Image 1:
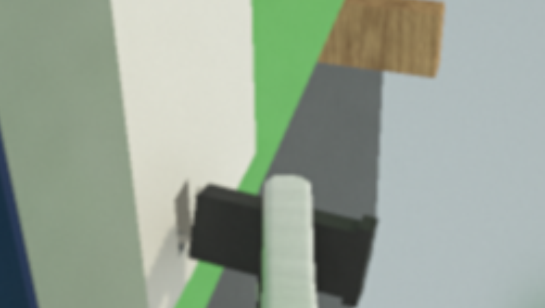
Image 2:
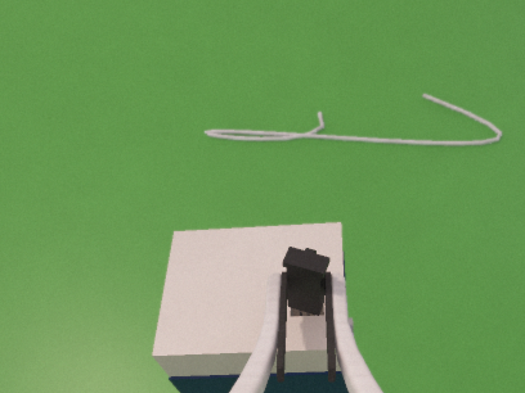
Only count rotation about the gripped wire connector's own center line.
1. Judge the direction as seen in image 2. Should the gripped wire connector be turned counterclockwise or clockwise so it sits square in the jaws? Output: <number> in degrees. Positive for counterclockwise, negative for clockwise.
19
